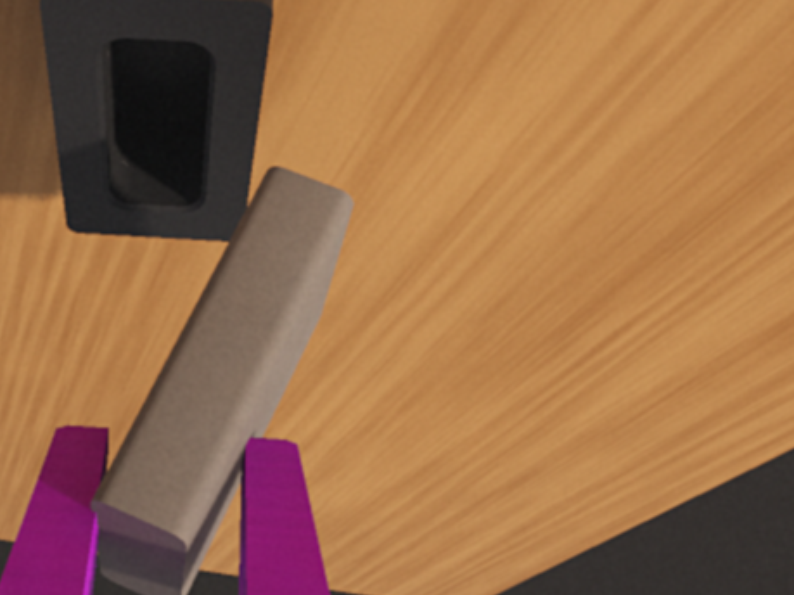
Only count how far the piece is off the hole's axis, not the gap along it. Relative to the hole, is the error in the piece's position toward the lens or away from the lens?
Away from the lens

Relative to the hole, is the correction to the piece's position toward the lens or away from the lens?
Toward the lens

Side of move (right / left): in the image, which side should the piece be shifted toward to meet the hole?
Left

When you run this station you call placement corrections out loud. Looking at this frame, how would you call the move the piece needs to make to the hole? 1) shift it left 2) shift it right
1

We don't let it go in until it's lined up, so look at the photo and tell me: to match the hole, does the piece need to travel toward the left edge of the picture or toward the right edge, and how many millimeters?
Toward the left edge, 22.0 mm

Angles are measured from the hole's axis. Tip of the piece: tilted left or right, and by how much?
Right by 21°

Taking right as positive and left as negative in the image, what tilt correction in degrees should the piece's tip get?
-21°
